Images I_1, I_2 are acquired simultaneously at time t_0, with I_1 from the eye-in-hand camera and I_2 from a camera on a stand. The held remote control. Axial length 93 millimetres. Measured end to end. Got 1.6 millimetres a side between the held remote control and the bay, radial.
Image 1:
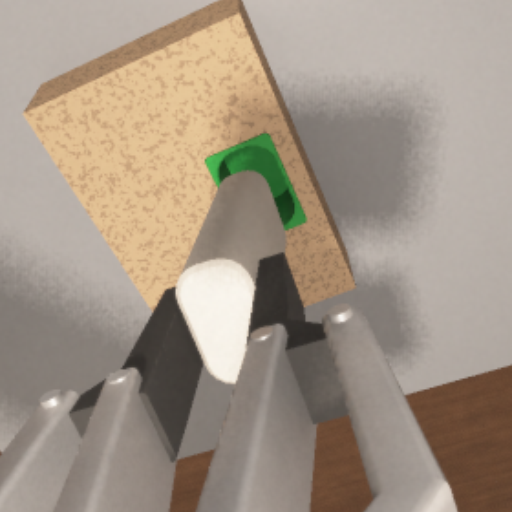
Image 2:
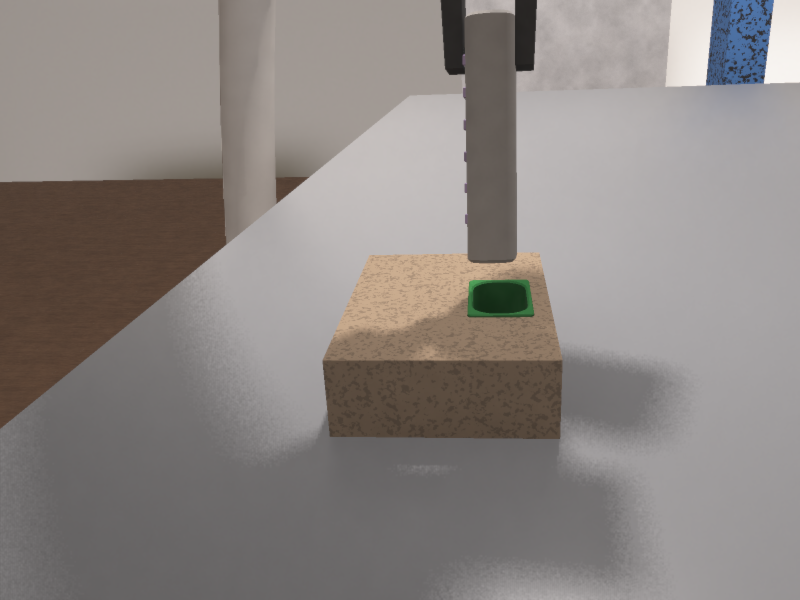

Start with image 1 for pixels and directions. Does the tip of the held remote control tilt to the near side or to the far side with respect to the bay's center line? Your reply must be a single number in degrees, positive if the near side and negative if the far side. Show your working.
If it were straight, the held remote control would be seen about 29° from end-on
It's seen about 17° from end-on
Its back end leans 29 - 17 = 12° to the near side, so its tip points to the far side
=> -12
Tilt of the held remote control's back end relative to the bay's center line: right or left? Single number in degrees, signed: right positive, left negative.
-5
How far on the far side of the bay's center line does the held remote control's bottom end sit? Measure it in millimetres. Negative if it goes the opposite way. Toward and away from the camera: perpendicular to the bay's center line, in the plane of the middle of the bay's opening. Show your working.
Image 1: tip at [252, 215], bay at [257, 192]
Image 2: tip at [493, 259], bay at [499, 296]
Let g be the gap along the axis, d the offset away from image 1's camera, and s the offset to the right in image 1
s ≈ -2.4 mm
In image 1 it looks 8.2 mm out along the axis: 0.45 g + 0.89 d + 0.01 s = 8.2
In image 2 it looks 14.7 mm out along the axis: 0.93 g - 0.34 d - 0.12 s = 14.7
Solving: g = 15.9 mm, d = 1.2 mm
=> 1.2
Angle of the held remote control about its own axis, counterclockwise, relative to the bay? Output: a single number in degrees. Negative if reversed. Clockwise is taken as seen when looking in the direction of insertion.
-4
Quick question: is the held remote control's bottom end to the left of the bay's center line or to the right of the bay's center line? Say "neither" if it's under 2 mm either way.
left
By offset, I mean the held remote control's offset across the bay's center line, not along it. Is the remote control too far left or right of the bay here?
left
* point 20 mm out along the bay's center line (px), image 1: [259, 217]
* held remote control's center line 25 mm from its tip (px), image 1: [247, 237]
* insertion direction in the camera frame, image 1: [-0.04, -0.59, 0.81]
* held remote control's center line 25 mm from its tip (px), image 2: [492, 197]
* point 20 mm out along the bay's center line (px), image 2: [499, 249]
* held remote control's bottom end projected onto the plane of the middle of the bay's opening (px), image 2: [493, 296]
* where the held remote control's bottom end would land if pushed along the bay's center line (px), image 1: [251, 195]
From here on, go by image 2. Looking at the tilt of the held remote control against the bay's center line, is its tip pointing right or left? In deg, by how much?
0°
